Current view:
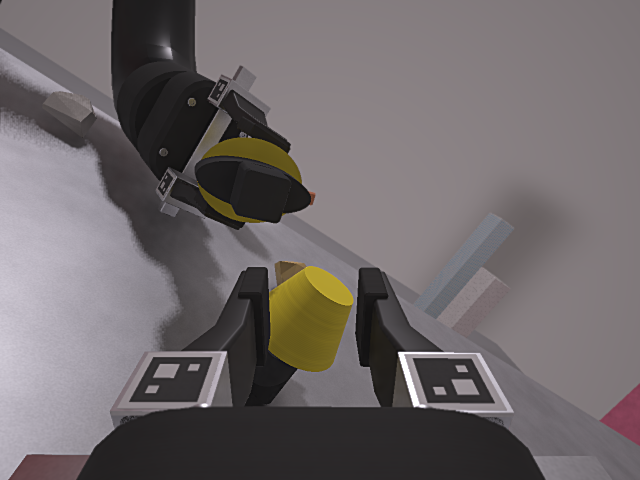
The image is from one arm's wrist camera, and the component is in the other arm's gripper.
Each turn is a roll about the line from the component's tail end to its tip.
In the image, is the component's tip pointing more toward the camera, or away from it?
Toward

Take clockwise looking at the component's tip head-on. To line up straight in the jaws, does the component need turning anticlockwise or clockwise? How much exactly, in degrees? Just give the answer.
16.3° clockwise

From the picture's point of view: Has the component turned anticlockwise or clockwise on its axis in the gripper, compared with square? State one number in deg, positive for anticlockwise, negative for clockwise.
16.3

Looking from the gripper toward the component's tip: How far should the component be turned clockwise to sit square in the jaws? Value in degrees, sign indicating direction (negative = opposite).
-16.3
